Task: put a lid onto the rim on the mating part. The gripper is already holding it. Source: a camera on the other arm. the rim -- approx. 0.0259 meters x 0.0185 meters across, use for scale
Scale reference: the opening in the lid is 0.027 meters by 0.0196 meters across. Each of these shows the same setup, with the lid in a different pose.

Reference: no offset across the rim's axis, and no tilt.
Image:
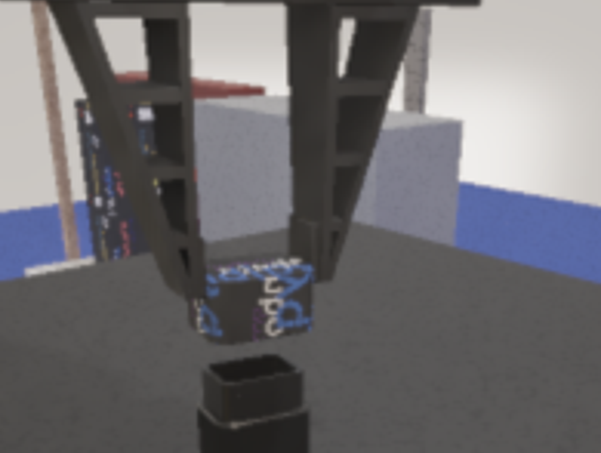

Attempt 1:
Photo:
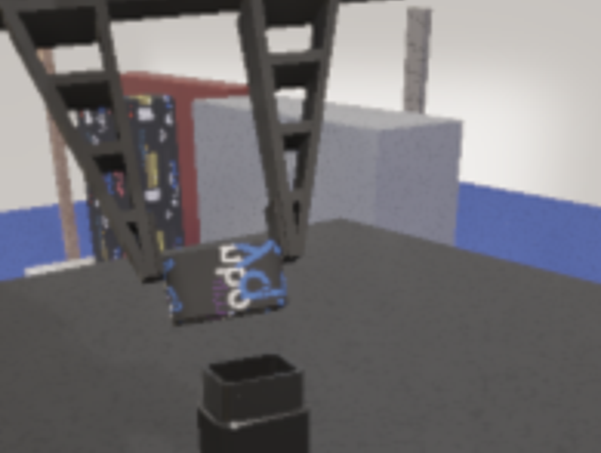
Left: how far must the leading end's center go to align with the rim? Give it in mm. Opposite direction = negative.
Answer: -5.7
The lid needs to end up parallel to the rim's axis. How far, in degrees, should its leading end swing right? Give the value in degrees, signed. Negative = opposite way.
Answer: -8
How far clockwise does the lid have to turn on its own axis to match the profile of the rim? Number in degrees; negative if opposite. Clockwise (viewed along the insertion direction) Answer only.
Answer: -14
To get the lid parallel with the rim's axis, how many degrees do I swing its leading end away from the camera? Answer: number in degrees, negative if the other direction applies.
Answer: 21
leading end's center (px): (229, 315)
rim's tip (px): (252, 367)
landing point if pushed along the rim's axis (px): (232, 373)

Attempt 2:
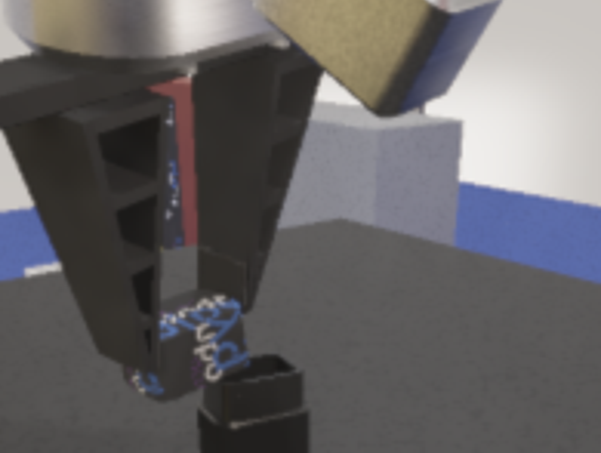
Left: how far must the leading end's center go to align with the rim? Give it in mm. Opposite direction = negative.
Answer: -18.2
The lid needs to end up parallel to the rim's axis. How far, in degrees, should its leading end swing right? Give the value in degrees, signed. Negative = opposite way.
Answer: -8
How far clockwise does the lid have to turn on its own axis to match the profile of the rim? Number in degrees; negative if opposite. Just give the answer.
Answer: 10
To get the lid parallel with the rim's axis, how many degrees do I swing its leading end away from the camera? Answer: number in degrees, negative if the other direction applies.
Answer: -5
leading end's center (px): (187, 371)
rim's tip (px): (252, 367)
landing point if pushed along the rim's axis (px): (188, 380)
